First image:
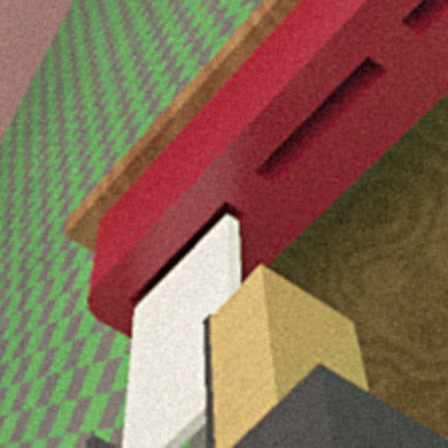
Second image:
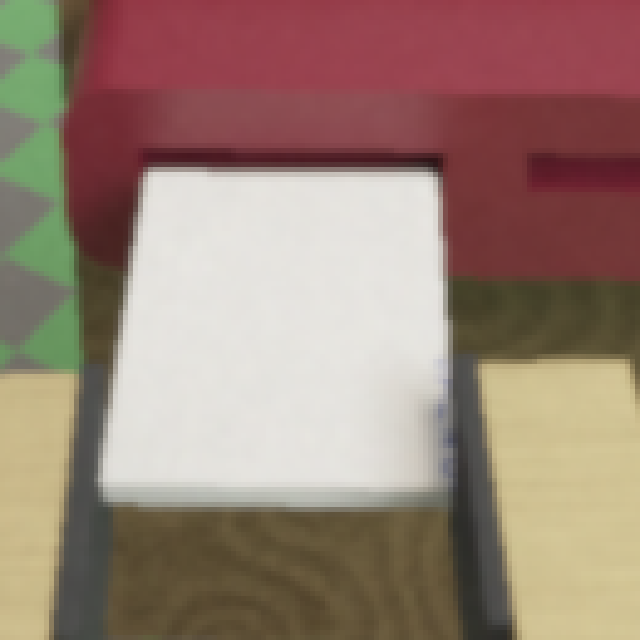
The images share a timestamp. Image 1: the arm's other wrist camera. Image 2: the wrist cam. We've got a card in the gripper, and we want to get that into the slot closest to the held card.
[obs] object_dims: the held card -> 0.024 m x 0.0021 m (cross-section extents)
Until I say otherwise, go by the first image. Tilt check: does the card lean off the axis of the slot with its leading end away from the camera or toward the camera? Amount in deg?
0 degrees
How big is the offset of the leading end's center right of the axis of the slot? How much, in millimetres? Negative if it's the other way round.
0.1
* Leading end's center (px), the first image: (185, 265)
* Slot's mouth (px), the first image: (185, 258)
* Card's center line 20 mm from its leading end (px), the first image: (182, 365)
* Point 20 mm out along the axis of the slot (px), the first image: (181, 356)
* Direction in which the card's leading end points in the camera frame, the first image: [0.01, -0.42, 0.91]
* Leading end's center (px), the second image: (291, 183)
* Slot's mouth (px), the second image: (290, 168)
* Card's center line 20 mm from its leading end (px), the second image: (283, 363)
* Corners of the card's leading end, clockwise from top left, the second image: (147, 171), (435, 174), (435, 194), (148, 191)
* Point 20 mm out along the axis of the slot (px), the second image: (280, 345)
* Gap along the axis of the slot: 1.8 mm
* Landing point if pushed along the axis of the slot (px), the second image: (292, 168)
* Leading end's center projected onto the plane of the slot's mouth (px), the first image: (185, 257)
